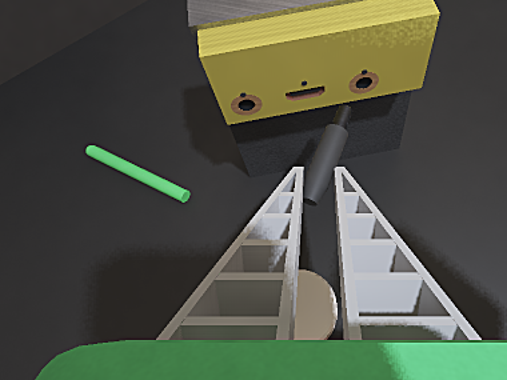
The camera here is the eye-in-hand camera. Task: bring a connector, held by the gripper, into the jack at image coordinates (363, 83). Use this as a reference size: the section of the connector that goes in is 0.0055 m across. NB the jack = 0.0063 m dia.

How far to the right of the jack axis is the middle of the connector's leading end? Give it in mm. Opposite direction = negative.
-9

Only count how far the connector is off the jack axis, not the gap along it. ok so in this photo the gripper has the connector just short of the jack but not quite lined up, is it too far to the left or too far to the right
too far to the left

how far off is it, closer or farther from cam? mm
farther, 5 mm

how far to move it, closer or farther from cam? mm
closer, 5 mm

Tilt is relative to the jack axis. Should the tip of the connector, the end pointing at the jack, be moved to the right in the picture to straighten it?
No

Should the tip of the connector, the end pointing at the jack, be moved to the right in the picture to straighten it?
No
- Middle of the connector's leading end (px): (346, 107)
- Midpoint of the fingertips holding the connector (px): (318, 174)
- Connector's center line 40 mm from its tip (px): (309, 200)
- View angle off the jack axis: 50°
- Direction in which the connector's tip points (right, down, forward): [0.34, -0.85, 0.39]
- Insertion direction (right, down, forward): [-0.19, -0.85, 0.48]
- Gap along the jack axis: 5 mm
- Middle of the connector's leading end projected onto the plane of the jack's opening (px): (343, 98)
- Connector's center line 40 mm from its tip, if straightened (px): (373, 201)
